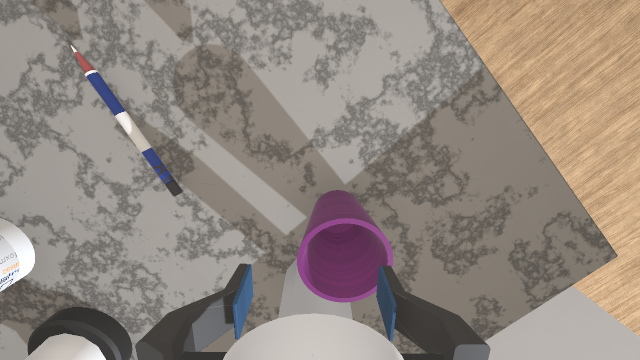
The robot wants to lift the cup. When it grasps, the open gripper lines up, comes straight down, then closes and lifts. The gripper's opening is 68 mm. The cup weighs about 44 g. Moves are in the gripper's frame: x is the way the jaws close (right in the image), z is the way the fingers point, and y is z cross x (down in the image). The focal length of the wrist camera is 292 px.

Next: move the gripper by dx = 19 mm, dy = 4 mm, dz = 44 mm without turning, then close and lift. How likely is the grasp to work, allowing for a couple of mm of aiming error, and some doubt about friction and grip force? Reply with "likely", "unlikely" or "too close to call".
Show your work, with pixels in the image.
Open fingertips: (293, 245) and (391, 247)
Their height above the table: 62 mm
Way in: clear.
The fingers overlap it by 17 mm from their tips.
Width at the pads: 61 mm
Once gripped, the pads press on it head-on.
Weight: about 44 g
Center of mass: (340, 232), 3 mm horizontally from the middle of where it's gripped
The pads can hold that.
Answer: likely

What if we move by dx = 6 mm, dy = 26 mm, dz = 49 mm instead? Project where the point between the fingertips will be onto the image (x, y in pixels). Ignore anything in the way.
(322, 269)

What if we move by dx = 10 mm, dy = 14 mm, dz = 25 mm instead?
(331, 276)
